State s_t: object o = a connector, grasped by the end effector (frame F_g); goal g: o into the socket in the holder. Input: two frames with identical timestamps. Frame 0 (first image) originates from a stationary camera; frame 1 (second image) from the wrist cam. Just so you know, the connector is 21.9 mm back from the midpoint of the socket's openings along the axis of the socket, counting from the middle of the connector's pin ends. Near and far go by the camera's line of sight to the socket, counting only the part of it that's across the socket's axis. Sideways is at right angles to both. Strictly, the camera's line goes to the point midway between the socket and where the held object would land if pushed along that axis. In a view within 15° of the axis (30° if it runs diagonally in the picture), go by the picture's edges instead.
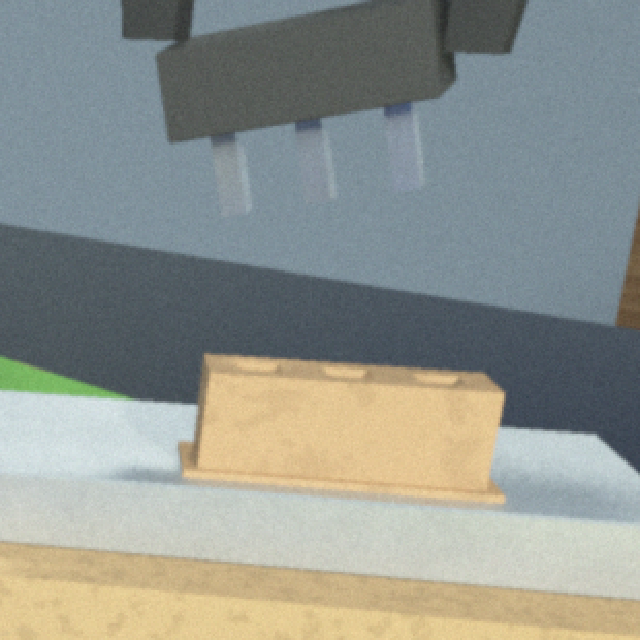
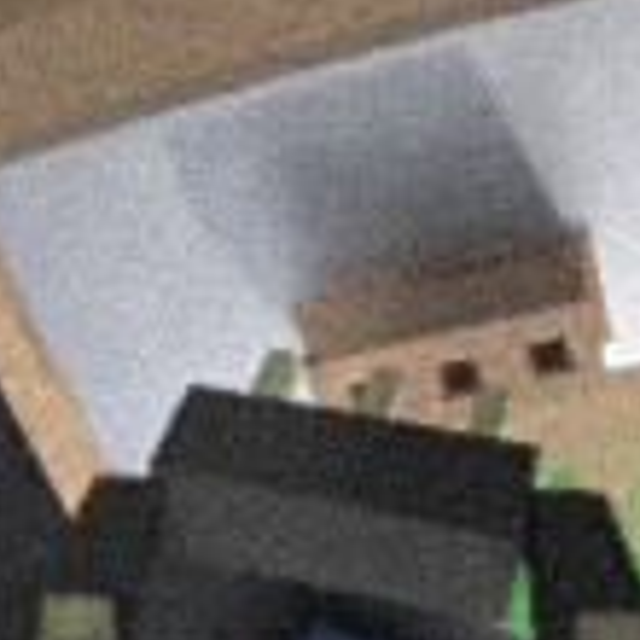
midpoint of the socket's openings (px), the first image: [348, 373]
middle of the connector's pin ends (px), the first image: [321, 200]
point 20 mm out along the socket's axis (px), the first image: [370, 228]
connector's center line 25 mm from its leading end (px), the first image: [298, 24]
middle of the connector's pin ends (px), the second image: [388, 379]
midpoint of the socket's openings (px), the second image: [458, 378]
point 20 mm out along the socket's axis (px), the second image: [466, 471]
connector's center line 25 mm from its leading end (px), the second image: [330, 541]
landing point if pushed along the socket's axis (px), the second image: [387, 282]
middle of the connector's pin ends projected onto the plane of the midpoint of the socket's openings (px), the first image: [299, 349]
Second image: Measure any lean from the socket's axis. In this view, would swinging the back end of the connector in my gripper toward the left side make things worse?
Yes
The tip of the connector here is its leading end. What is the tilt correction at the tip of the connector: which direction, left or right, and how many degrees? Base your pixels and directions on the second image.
Left, 14°
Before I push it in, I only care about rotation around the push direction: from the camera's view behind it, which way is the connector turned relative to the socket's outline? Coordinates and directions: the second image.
Clockwise
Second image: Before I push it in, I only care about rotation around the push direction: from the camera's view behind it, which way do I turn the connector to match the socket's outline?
Counterclockwise
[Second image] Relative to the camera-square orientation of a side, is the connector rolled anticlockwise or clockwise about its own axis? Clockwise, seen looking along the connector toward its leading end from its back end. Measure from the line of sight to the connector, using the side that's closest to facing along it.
anticlockwise
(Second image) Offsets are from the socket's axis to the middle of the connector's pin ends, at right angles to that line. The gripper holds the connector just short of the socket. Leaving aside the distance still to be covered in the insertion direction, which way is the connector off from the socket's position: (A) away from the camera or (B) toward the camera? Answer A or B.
B
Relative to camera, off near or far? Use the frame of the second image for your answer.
Near
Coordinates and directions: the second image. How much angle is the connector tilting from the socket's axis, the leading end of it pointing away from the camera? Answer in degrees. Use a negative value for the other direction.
-7
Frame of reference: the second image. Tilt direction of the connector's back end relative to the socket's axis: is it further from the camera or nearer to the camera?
further
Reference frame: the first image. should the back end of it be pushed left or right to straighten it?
right
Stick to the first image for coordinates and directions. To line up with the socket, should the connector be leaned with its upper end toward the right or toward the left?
Its upper end should be leaned toward the right.
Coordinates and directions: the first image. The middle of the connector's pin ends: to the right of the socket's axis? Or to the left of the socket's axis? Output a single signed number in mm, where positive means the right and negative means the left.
-7
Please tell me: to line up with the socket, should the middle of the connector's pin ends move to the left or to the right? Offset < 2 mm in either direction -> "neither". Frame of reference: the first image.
right
